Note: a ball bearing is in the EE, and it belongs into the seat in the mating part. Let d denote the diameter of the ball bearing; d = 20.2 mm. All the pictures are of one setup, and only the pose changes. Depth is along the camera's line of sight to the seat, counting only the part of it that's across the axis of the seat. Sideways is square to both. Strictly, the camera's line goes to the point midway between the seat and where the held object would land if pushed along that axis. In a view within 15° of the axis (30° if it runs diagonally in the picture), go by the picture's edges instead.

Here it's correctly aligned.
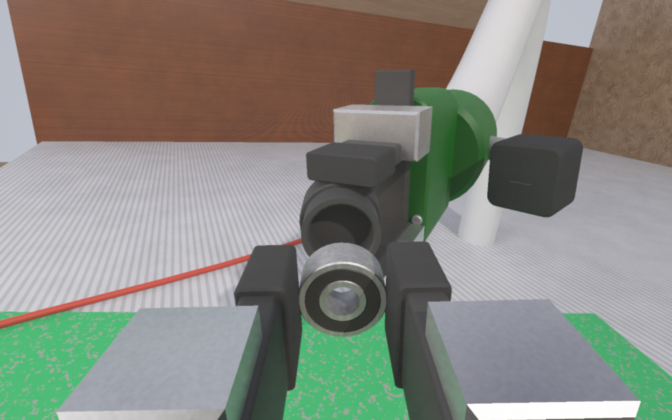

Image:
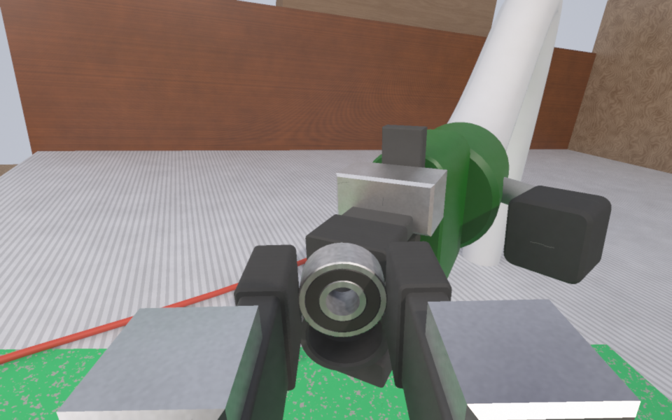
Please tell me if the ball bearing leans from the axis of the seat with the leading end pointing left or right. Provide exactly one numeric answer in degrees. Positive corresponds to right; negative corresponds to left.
0
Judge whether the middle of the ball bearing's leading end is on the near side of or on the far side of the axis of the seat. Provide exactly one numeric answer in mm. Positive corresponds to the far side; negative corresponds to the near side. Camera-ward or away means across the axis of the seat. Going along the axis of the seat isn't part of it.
-18
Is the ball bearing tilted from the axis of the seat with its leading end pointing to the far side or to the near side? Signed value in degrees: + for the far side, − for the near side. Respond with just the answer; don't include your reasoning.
0
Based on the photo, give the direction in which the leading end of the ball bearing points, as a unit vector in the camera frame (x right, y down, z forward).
[0.00, -0.37, 0.93]
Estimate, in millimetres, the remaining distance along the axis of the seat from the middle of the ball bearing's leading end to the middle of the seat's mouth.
1 mm

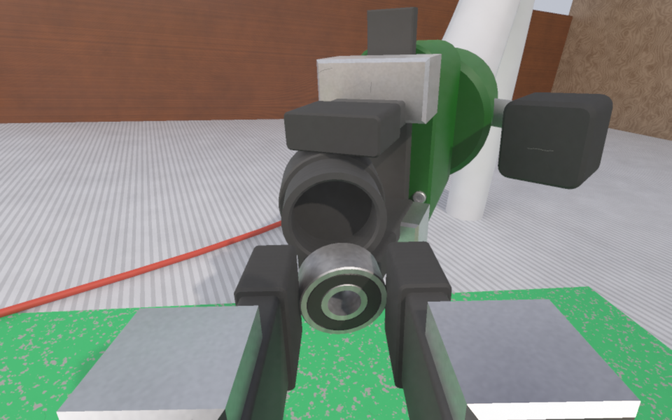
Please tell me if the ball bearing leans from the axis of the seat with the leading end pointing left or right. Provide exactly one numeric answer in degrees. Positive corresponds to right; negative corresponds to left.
-4
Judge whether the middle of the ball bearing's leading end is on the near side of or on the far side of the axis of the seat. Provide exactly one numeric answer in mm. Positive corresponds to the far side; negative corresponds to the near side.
14
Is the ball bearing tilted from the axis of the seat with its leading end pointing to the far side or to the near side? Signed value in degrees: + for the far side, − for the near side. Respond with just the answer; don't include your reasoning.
-5
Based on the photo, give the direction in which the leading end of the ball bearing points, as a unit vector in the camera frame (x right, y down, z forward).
[-0.14, -0.49, 0.86]
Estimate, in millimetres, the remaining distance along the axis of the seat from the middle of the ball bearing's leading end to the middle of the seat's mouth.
2 mm

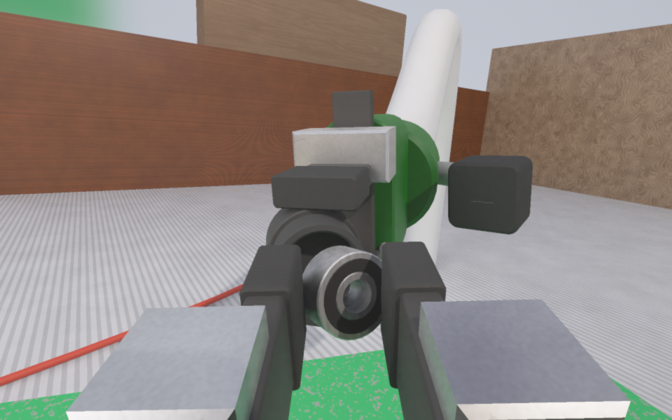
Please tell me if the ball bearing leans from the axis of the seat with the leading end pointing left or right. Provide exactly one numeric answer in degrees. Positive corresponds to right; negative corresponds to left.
-21
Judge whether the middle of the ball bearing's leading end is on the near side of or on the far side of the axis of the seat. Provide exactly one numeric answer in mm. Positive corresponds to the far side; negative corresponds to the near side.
2
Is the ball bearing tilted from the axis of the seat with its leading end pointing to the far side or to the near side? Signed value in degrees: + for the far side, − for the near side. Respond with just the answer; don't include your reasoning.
4
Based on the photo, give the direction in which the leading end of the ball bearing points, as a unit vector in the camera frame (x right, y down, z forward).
[-0.49, -0.06, 0.87]
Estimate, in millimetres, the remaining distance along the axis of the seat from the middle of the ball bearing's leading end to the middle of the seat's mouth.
8 mm
